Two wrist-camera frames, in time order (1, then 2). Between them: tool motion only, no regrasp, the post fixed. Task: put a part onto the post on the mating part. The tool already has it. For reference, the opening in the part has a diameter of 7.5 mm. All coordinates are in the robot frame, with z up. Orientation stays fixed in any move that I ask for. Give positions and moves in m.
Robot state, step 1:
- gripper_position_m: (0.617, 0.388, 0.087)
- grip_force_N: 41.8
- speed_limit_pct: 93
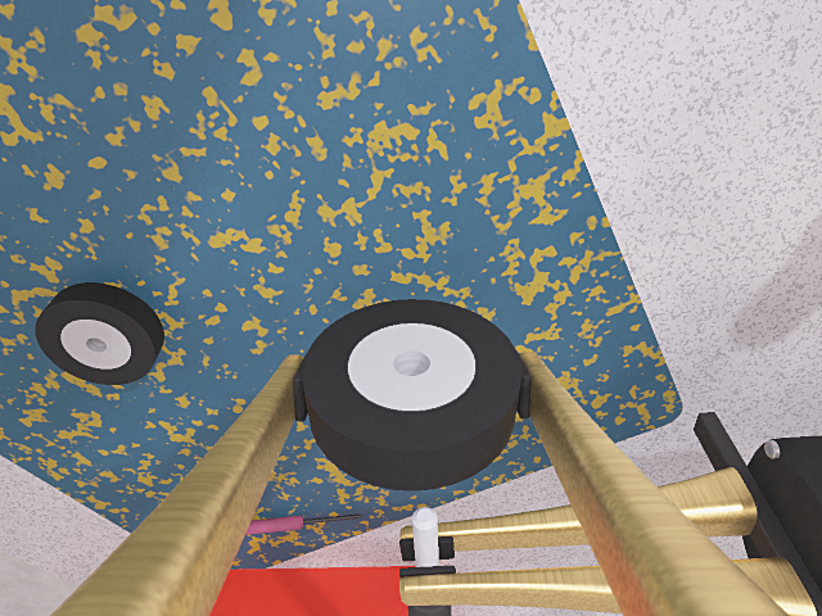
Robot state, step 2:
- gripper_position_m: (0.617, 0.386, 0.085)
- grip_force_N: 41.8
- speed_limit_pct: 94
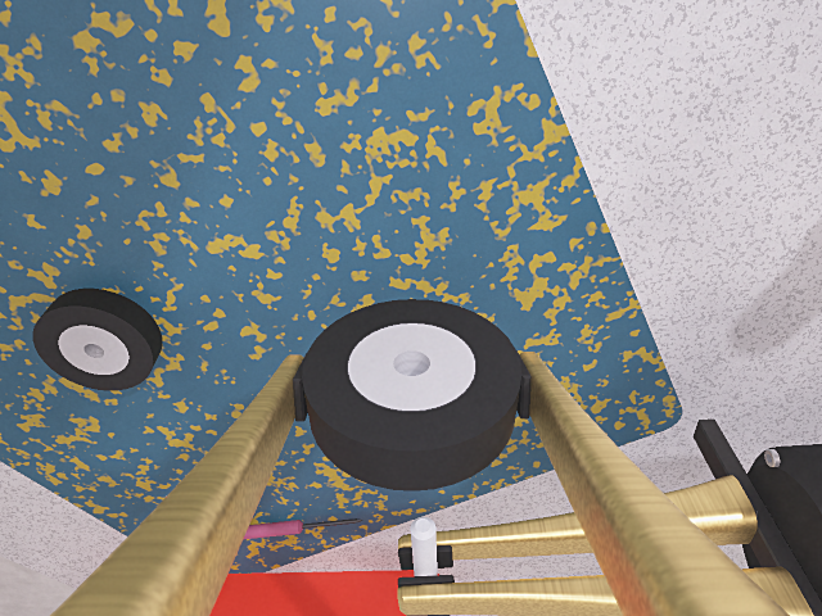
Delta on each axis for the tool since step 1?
(0.000, -0.002, -0.002)
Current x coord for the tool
0.617 m
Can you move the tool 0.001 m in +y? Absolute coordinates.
(0.617, 0.387, 0.085)
